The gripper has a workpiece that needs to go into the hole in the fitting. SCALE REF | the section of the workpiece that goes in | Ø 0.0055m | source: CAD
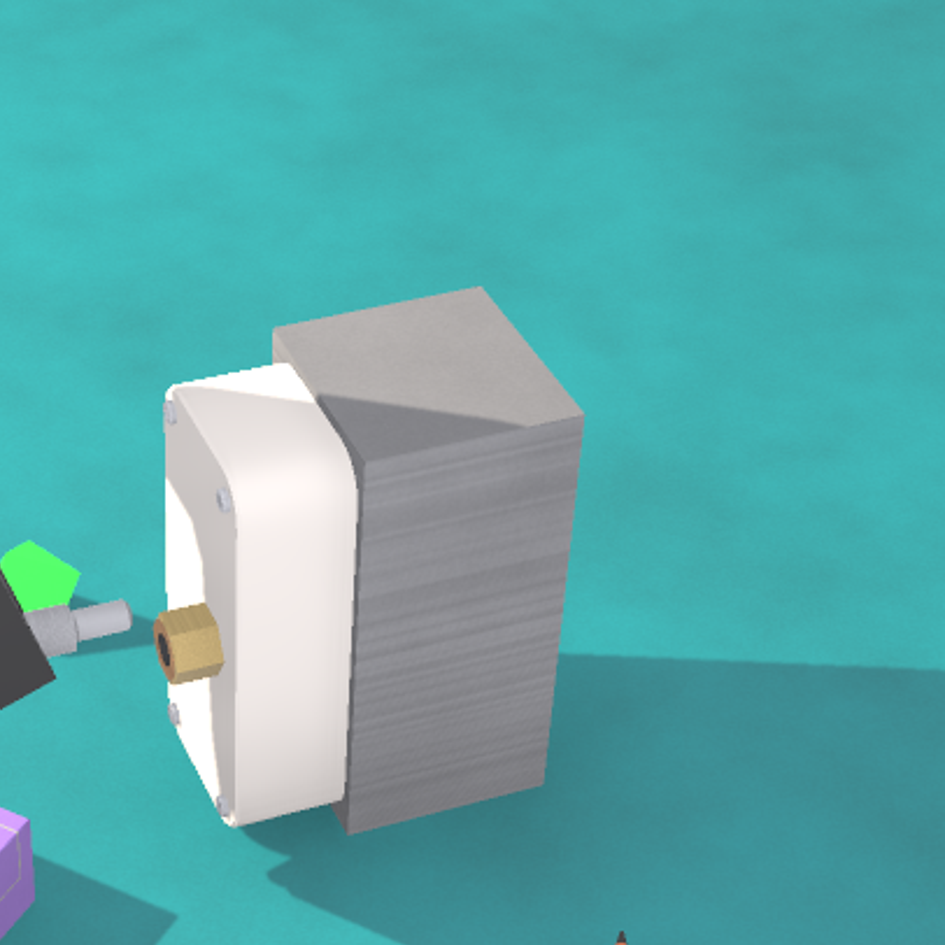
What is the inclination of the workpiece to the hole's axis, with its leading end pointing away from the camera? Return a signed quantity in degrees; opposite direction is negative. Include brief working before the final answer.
If it were straight, the workpiece would be seen about 77° from end-on
It's seen about 77° from end-on
Its back end leans 77 - 77 = 0°
=> 0
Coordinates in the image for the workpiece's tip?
[129, 613]
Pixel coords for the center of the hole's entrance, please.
[164, 649]
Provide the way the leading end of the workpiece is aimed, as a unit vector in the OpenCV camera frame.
[0.94, -0.22, 0.27]
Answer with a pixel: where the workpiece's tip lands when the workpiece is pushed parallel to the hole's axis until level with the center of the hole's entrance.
[152, 608]
